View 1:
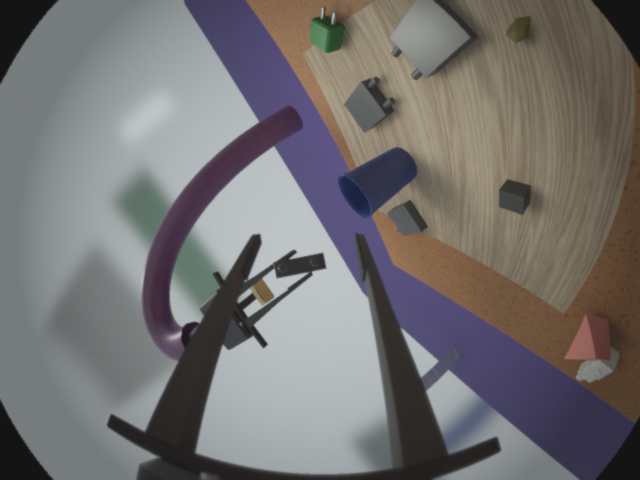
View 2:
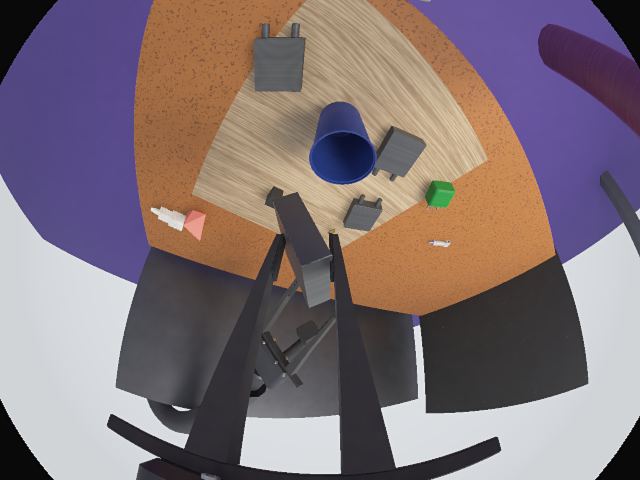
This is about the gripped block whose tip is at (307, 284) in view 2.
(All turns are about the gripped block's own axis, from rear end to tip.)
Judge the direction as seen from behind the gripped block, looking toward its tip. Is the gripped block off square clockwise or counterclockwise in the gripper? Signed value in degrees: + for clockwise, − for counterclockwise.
-24
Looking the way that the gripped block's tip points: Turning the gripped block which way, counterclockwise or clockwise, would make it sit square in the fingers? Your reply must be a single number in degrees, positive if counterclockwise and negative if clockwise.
-24
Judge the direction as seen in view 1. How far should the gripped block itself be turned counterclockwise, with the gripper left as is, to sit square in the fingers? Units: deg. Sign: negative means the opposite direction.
24
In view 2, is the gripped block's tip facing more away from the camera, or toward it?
Away
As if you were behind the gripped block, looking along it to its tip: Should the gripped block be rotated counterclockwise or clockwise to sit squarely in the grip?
Clockwise
